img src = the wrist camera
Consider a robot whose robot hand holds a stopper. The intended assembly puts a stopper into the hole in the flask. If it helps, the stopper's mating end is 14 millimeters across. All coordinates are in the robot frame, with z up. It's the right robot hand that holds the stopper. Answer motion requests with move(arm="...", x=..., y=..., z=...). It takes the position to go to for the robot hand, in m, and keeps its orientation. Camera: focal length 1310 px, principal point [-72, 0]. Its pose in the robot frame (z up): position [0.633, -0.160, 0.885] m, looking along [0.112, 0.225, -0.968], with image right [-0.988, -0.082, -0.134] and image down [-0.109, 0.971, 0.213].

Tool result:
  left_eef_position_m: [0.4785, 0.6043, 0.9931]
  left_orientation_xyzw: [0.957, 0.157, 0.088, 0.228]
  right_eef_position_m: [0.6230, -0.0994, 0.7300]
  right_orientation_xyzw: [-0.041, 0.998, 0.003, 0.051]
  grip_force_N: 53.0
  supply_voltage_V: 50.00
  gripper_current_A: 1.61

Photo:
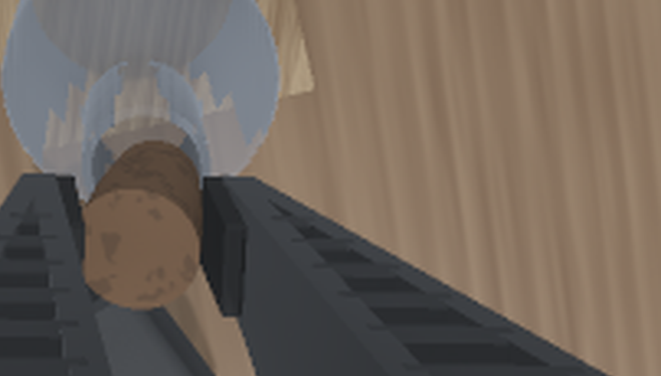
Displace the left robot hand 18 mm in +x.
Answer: move(arm="left", x=0.4965, y=0.6043, z=0.9931)

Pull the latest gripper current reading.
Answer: 1.61 A

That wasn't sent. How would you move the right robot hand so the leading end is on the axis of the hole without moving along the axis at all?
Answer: move(arm="right", x=0.6243, y=-0.0998, z=0.7300)
